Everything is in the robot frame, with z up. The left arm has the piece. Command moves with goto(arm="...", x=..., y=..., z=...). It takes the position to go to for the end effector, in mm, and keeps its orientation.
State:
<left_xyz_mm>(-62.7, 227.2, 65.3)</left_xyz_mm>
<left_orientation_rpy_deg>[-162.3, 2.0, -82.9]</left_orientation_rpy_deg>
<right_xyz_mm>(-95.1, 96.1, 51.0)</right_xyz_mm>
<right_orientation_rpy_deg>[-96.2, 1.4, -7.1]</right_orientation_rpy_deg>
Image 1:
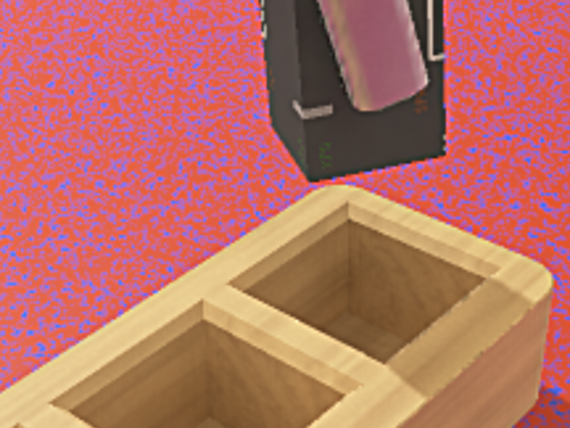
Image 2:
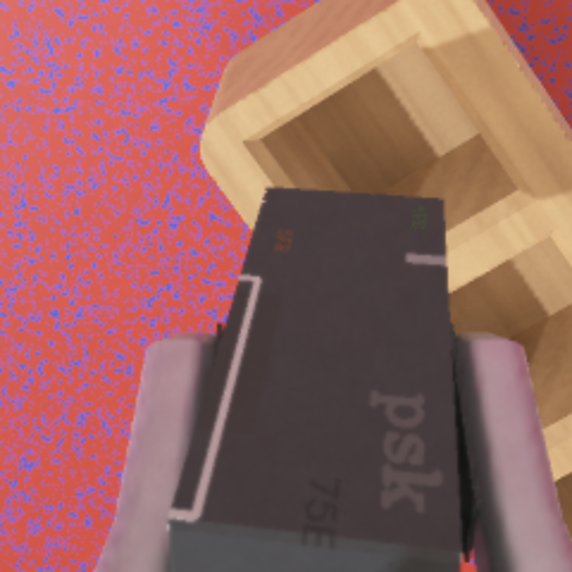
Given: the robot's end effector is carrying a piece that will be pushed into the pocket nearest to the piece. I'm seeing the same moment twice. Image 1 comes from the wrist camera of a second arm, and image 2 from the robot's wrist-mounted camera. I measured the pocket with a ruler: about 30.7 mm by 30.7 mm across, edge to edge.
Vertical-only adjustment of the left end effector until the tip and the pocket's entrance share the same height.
goto(arm="left", x=-62.7, y=227.2, z=41.7)
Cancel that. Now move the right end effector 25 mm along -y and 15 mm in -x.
goto(arm="right", x=-110.1, y=71.1, z=51.0)
